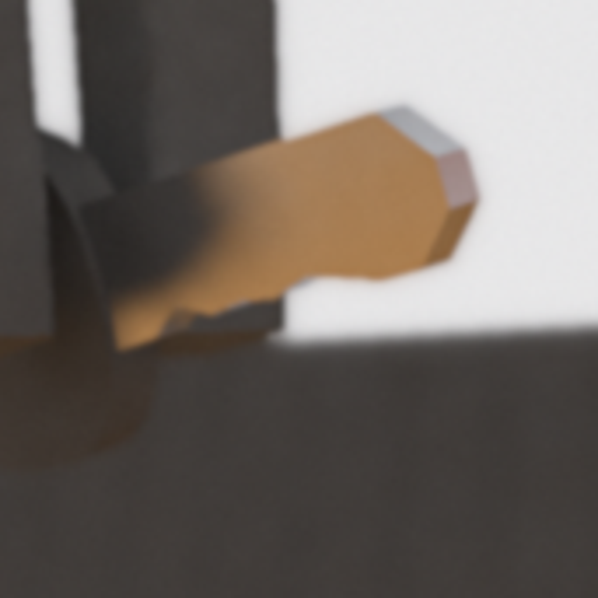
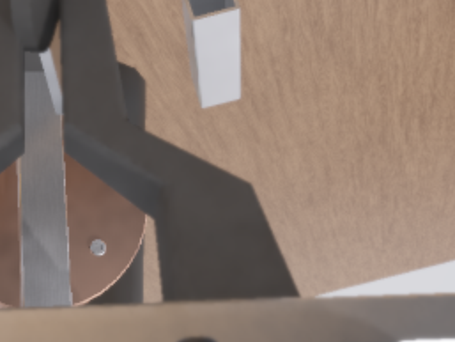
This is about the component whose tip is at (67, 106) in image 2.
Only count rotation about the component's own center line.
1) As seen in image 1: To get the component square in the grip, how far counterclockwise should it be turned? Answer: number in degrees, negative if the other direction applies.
-15
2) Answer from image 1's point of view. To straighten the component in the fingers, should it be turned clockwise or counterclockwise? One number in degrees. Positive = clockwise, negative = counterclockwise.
+15
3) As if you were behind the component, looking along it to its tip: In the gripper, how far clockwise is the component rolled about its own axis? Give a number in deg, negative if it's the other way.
+15
